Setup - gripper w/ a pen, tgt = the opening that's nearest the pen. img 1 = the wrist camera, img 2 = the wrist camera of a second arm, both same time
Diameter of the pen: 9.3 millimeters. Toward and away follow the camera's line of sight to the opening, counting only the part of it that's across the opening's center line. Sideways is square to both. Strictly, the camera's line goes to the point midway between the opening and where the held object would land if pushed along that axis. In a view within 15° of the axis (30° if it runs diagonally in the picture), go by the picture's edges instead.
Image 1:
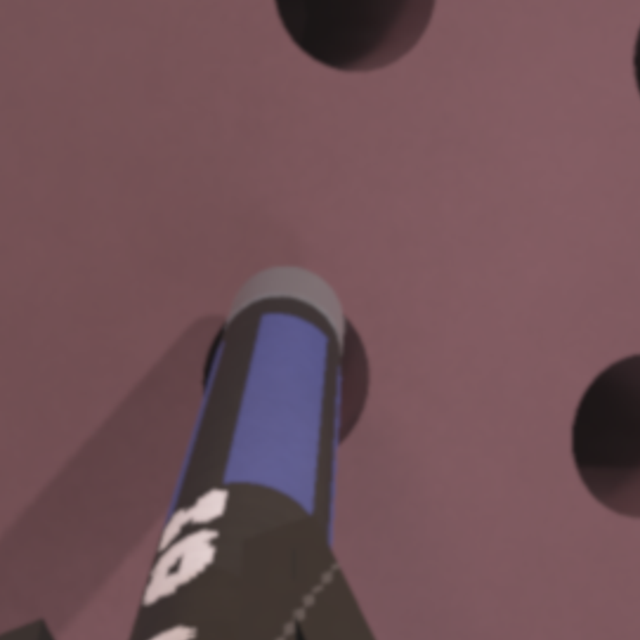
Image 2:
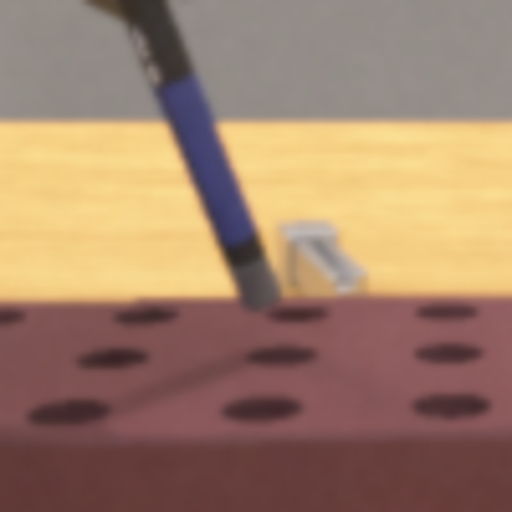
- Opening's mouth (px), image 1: (287, 379)
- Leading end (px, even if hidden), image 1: (286, 318)
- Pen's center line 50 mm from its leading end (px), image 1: (245, 552)
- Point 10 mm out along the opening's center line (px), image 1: (320, 396)
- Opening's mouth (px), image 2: (282, 356)
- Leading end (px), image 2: (264, 303)
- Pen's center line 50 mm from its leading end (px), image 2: (176, 87)
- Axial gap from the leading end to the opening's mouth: 10 mm
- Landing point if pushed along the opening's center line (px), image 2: (265, 348)
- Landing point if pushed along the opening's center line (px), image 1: (254, 306)

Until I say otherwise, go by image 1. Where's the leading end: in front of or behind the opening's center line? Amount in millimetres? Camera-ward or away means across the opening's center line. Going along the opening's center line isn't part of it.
In front, 5 mm

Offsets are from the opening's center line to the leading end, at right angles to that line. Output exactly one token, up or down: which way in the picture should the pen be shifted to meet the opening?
down

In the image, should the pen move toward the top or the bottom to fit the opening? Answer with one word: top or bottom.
bottom

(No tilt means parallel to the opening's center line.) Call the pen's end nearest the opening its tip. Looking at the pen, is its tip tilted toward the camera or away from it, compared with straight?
away

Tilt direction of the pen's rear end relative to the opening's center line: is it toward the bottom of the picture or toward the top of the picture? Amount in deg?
Down, 15°

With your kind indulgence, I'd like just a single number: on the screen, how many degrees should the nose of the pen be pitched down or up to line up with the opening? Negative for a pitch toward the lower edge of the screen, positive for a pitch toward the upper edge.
-15°
